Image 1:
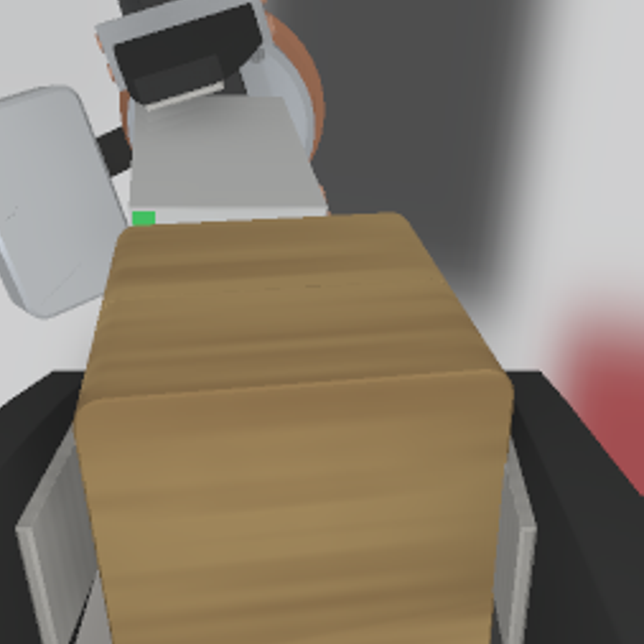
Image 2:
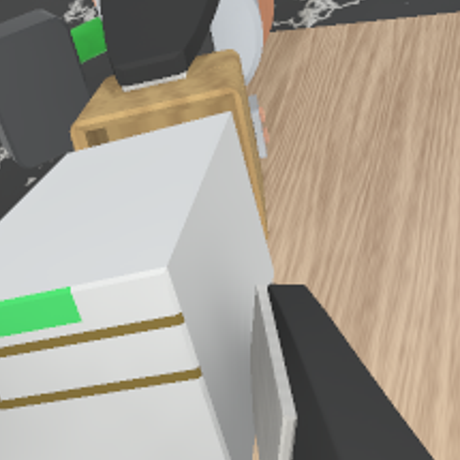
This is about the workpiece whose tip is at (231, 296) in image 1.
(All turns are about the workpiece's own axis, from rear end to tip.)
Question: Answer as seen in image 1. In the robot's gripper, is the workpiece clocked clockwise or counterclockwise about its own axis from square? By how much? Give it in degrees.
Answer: 18.5 deg clockwise
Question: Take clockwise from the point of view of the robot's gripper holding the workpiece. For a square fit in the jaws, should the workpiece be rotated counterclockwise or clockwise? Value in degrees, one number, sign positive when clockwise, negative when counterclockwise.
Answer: 18.5
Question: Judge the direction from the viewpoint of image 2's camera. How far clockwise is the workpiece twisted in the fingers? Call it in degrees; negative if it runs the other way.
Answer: -18.5
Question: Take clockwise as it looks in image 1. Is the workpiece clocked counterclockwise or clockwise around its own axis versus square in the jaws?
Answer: Clockwise
